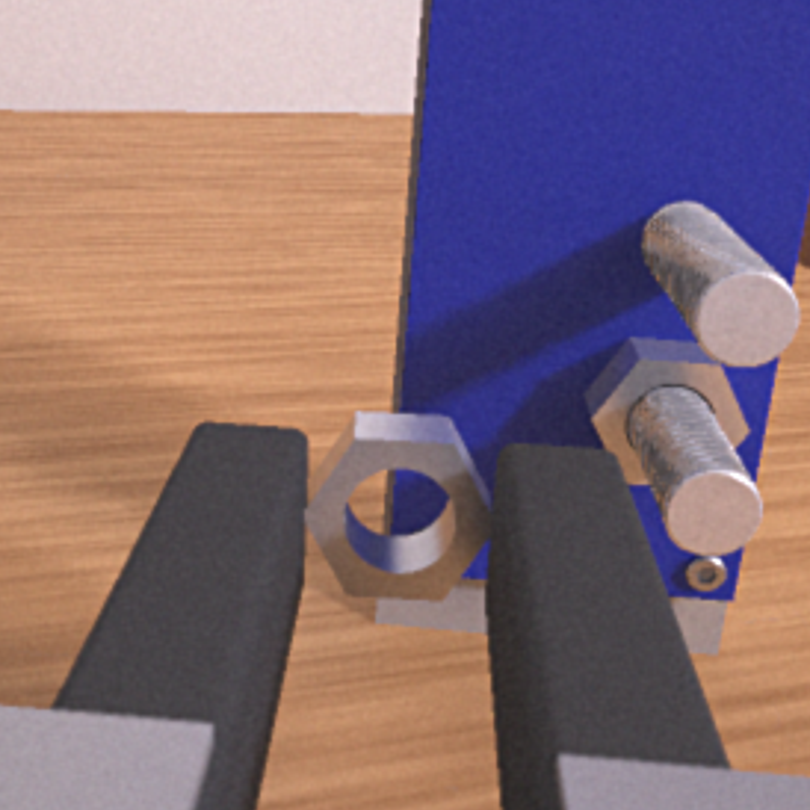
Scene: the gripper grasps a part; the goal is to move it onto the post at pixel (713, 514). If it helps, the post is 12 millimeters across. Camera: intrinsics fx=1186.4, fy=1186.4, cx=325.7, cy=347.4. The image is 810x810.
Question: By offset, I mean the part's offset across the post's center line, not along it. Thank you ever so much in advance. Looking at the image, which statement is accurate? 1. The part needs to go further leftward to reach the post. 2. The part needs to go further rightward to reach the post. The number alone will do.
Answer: 2
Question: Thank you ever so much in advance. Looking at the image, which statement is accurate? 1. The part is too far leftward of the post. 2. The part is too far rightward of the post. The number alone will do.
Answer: 1
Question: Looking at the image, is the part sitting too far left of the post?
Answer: Yes
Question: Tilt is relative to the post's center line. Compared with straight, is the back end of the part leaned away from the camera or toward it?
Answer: Toward the camera
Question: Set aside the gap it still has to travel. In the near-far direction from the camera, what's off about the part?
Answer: It's too near the camera.
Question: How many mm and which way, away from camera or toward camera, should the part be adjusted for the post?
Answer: 11.7 mm away from the camera.
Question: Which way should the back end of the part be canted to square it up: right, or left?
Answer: It should be canted left.
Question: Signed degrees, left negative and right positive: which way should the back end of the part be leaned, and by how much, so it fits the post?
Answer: -4°
